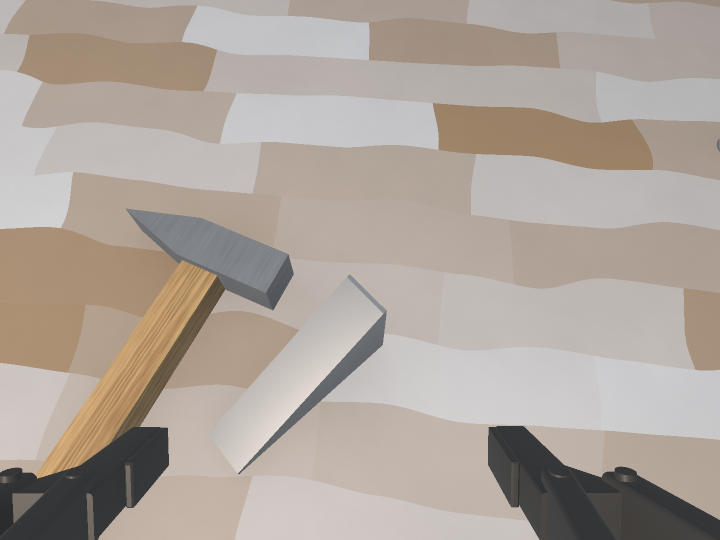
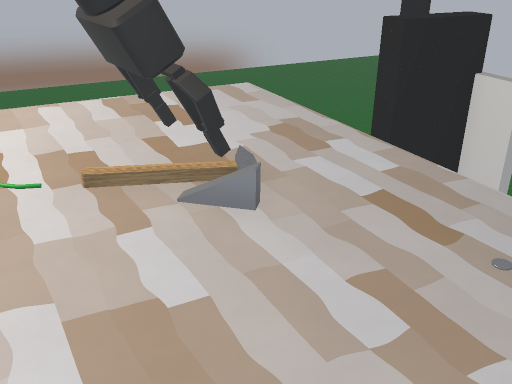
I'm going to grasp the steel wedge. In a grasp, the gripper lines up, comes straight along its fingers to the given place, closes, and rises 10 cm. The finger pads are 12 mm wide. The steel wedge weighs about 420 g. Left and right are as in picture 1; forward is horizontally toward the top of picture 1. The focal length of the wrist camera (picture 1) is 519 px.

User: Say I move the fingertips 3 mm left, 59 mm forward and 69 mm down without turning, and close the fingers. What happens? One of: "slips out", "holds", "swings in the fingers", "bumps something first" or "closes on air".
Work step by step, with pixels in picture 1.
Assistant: Open fingertips: [232, 332] and [436, 331]
Their height above the table: 21 mm
Way in: clear.
The fingers overlap it by 22 mm from their tips.
Width at the pads: 45 mm
Once gripped, the pads press on it head-on.
Weight: about 420 g
Center of mass: [317, 361]
The pads can hold that.
Answer: holds

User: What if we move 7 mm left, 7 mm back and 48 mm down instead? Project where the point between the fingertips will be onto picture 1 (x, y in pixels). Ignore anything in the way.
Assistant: [315, 482]

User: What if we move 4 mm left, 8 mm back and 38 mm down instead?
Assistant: [321, 484]

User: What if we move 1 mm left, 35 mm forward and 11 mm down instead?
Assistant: [330, 345]

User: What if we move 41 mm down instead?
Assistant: [334, 460]

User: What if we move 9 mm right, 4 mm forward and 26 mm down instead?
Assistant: [357, 443]

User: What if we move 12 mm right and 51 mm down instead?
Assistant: [366, 463]

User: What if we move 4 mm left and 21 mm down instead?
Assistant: [319, 454]

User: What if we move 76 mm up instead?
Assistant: [301, 384]
